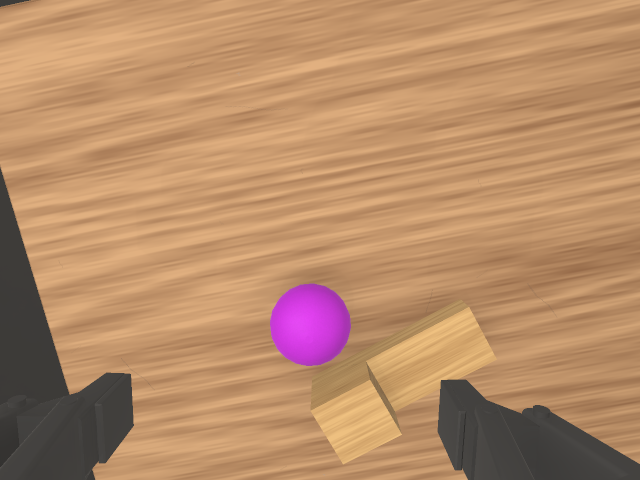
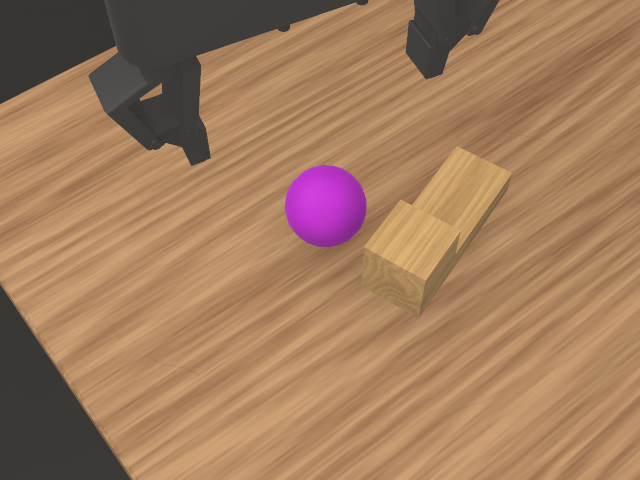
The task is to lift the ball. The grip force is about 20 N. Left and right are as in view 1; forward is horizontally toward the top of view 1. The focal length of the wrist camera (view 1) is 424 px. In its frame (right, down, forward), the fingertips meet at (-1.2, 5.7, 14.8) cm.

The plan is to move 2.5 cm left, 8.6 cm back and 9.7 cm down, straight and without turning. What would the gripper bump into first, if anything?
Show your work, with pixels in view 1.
Path of the gripper's tip: (285, 402) to (259, 449)
Height above the table: 10.3 cm to 0.7 cm
After 9.0 cm, a finger hits the stepped wooden block at (371, 424).
Answer: The stepped wooden block

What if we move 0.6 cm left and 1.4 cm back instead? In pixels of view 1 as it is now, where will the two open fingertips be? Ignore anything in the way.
(118, 437) and (419, 443)

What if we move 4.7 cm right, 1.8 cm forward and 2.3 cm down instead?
(274, 327) and (544, 332)

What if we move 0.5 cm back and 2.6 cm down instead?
(161, 377) and (421, 382)

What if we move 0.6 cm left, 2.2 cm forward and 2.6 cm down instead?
(142, 315) and (407, 320)

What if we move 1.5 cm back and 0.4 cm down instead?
(141, 431) and (433, 437)
